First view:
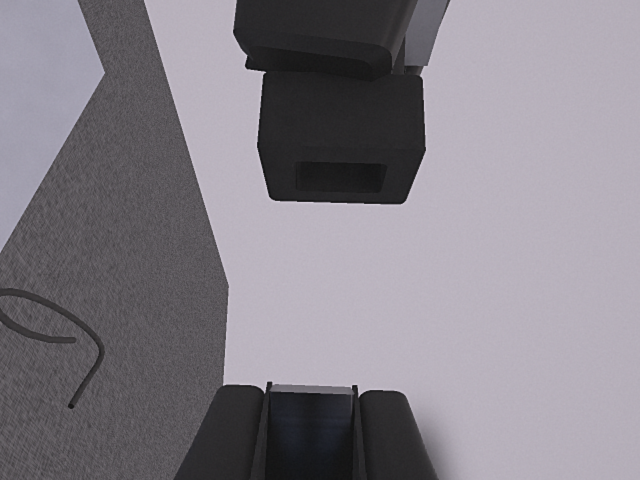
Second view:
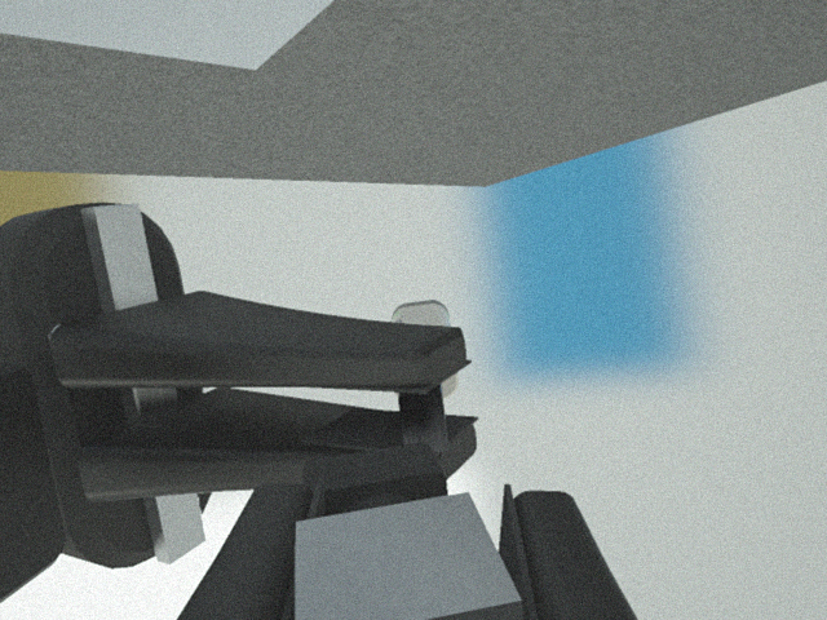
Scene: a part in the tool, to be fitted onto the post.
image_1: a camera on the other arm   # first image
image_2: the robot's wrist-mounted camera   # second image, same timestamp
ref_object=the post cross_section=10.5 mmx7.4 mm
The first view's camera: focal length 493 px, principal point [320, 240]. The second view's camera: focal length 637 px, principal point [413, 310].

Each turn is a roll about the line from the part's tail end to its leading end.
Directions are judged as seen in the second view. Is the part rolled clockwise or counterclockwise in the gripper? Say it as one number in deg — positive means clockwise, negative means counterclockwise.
-8
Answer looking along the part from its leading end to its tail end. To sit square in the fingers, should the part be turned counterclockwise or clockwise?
Counterclockwise
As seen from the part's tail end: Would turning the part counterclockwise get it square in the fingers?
No
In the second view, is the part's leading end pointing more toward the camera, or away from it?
Away
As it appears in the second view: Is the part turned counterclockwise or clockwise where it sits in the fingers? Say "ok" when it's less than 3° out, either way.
Counterclockwise
